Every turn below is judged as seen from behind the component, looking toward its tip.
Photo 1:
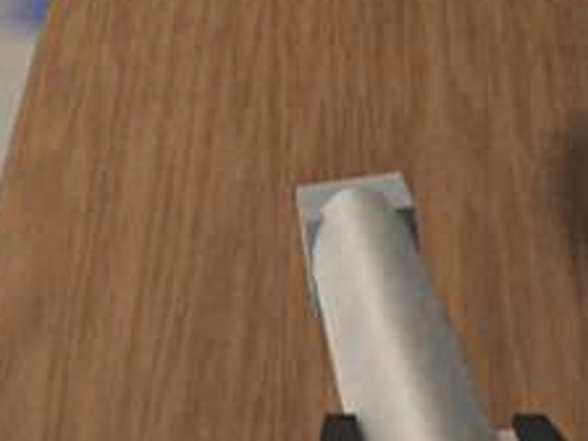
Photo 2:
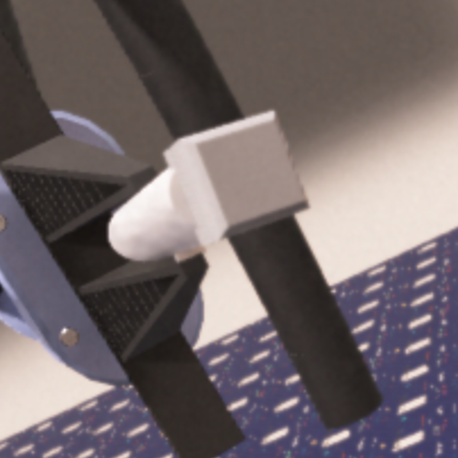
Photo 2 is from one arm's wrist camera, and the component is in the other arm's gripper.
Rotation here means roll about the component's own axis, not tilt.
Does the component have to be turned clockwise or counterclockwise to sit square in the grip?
Clockwise

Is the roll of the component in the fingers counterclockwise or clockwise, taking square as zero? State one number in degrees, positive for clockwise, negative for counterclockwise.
-8
